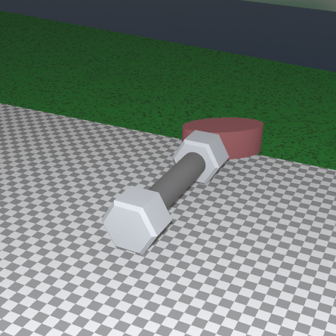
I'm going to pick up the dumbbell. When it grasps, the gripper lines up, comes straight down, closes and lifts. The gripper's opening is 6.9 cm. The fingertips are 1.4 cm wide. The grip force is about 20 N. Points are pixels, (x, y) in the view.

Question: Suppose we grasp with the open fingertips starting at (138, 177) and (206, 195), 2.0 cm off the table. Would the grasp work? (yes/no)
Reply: yes
